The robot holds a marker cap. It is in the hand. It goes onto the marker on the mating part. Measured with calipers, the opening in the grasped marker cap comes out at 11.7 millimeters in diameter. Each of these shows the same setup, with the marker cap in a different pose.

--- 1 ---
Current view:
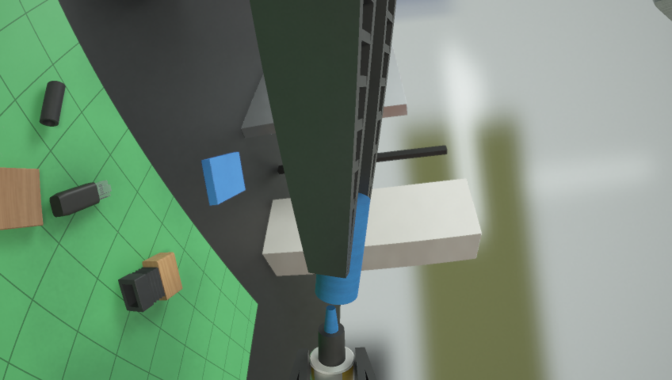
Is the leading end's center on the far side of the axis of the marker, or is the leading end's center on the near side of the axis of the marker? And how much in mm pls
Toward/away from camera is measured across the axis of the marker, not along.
1.2 mm to the far side

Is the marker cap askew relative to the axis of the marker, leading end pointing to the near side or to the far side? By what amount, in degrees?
0°

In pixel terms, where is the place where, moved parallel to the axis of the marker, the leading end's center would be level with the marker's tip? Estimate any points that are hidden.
[336, 305]

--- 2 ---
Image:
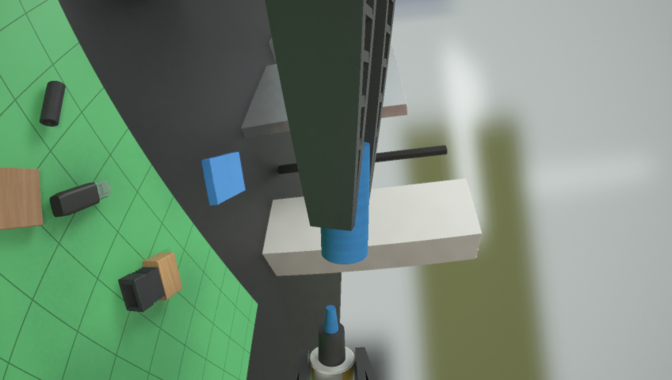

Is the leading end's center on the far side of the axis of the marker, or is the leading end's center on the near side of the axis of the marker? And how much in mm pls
1.4 mm to the near side

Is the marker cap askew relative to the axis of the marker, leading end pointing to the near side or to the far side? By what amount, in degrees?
0°

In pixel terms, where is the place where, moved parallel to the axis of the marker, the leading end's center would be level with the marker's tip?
[344, 309]

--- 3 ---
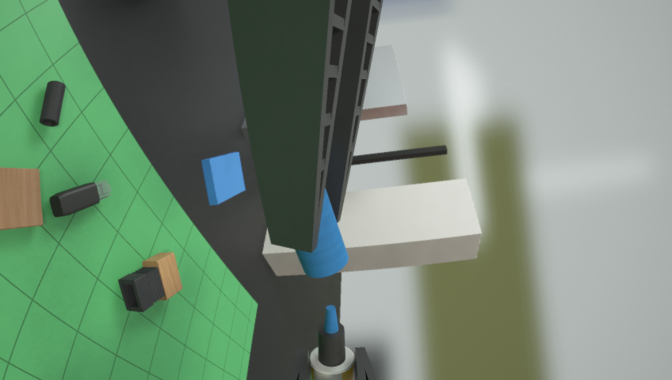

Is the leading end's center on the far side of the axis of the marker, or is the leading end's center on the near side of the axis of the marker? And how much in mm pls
3.7 mm to the near side

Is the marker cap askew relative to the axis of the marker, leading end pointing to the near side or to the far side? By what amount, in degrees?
5° to the far side

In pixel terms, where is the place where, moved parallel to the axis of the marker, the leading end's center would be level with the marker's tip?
[327, 313]

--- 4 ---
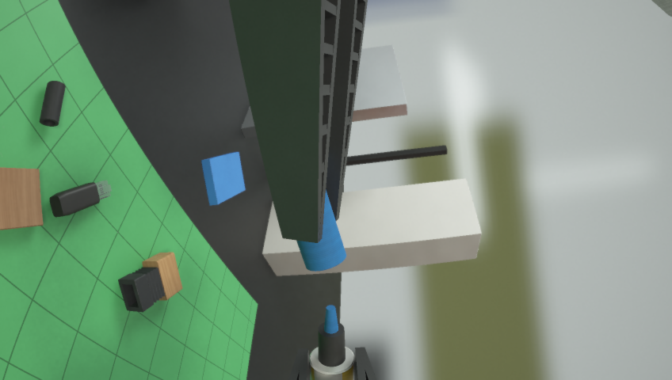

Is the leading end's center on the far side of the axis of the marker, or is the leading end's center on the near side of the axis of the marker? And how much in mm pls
7.3 mm to the far side

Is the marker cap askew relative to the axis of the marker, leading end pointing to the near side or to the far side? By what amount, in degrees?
6° to the near side

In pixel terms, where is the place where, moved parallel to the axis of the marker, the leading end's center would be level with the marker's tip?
[327, 296]

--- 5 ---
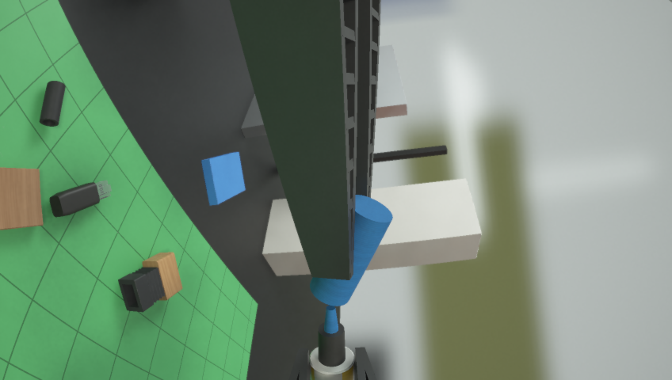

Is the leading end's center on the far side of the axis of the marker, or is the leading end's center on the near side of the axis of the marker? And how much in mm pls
1.7 mm to the far side

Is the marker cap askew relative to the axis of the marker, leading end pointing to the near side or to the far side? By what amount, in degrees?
9° to the far side

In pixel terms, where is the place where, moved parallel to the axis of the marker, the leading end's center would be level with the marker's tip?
[330, 305]

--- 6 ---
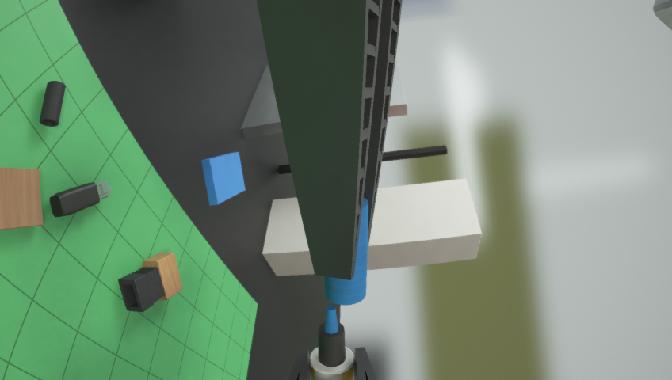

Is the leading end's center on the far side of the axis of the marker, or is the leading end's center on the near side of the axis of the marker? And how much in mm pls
5.3 mm to the far side

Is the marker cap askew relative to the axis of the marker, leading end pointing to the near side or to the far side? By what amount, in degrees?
0°

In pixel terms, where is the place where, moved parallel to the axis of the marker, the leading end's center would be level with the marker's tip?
[345, 299]

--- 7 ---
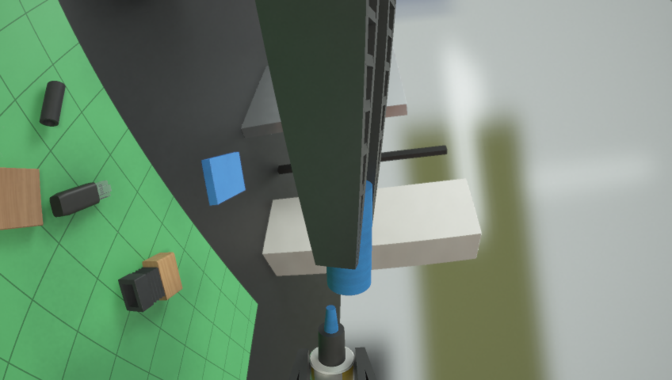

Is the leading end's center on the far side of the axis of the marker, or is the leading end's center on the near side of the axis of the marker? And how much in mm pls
0.4 mm to the far side

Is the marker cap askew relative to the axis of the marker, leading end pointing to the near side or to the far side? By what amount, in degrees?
4° to the far side

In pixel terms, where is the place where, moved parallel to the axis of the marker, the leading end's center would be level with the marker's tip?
[348, 306]

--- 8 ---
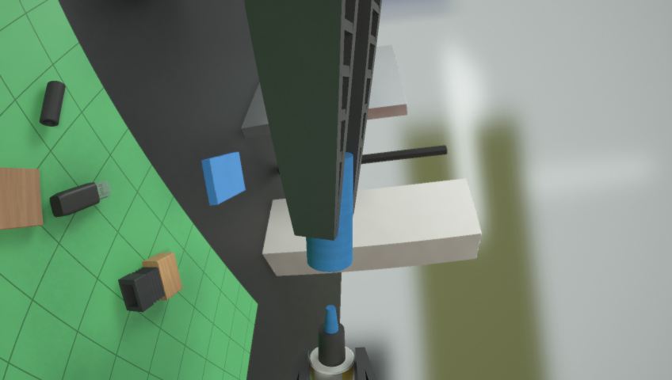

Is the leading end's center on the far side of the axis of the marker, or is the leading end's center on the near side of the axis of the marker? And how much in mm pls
0.0 mm

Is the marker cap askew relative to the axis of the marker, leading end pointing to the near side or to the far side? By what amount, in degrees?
0°

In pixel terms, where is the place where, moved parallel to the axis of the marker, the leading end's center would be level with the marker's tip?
[330, 307]
